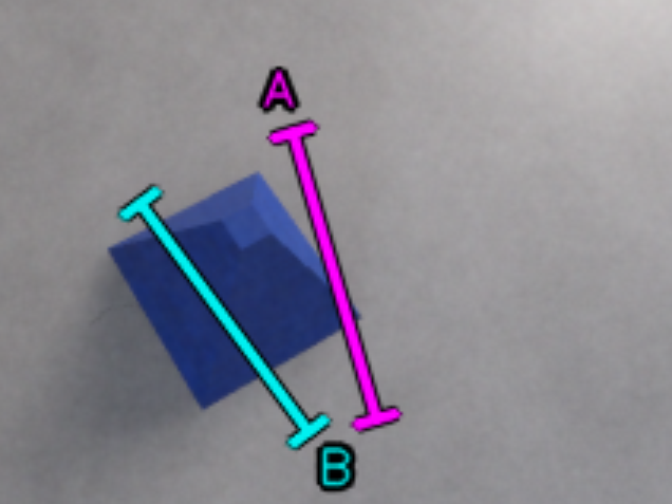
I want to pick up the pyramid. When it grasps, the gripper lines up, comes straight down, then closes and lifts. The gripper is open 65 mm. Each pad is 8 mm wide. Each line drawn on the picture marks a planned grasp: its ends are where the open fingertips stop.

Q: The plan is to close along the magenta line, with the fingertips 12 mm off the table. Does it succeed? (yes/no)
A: no
